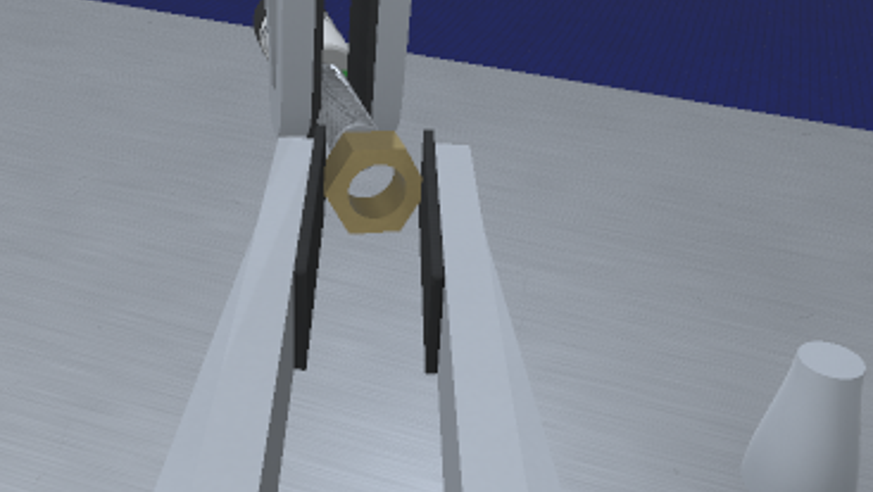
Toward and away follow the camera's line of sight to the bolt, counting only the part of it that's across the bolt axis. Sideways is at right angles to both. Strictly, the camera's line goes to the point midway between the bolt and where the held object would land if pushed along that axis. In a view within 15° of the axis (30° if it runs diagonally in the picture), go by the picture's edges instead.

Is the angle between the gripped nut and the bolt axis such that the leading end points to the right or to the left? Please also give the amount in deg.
0.3 degrees left
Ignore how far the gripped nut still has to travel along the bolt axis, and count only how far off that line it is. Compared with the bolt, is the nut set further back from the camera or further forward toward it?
Further back
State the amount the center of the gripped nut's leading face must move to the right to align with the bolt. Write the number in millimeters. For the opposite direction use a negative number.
+0.6
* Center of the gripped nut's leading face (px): (366, 171)
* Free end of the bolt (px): (358, 148)
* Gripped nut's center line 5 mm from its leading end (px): (374, 186)
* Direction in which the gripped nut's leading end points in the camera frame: [-0.27, -0.43, 0.86]
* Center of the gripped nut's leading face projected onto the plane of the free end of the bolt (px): (358, 157)
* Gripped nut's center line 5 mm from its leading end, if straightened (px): (374, 186)
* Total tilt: 0.3 degrees
